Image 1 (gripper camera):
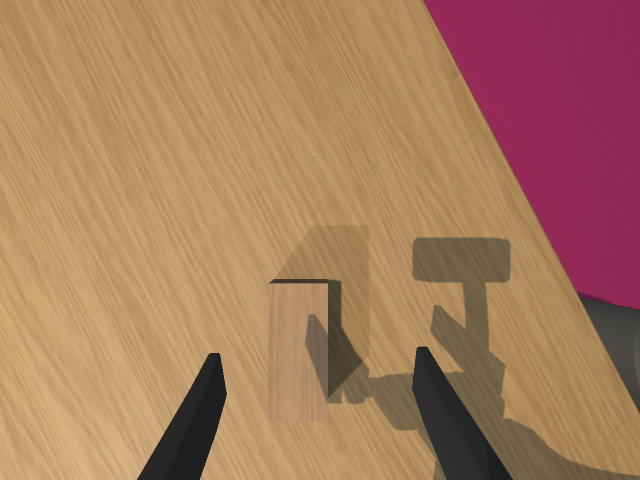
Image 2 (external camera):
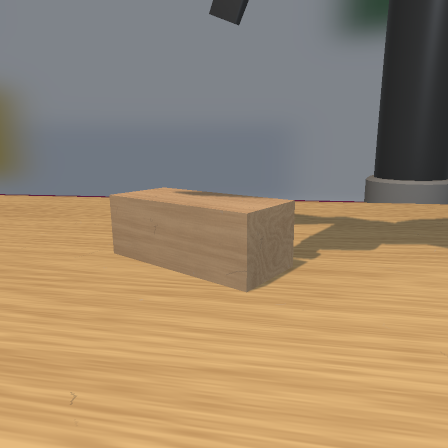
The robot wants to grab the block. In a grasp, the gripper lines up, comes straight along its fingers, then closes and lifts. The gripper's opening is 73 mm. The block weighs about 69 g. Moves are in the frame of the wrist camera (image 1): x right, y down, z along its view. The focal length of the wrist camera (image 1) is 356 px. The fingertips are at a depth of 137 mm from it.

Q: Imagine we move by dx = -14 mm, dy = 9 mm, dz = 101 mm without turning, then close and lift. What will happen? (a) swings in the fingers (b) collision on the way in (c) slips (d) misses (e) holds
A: e
